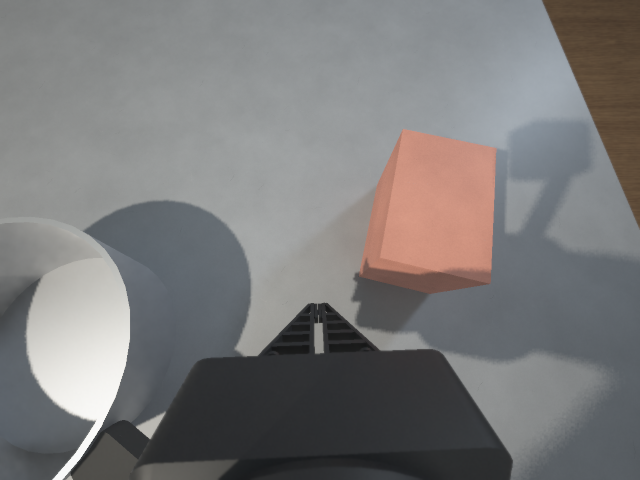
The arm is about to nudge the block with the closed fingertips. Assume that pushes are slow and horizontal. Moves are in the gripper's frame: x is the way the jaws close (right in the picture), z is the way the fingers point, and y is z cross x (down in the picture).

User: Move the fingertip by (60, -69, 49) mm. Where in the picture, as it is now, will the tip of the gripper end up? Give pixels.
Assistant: (396, 183)

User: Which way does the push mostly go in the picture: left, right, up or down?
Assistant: up

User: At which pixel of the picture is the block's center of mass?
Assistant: (418, 221)

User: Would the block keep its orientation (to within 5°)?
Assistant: No

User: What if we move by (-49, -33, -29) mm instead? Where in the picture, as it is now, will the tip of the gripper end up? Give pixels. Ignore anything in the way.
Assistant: (212, 285)

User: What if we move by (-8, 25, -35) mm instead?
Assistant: (306, 385)

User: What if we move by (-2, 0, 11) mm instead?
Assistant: (314, 297)

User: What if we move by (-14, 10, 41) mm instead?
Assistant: (300, 287)

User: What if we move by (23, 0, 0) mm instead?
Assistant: (354, 304)

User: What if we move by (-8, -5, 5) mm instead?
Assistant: (305, 294)

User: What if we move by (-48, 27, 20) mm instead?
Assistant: (253, 324)
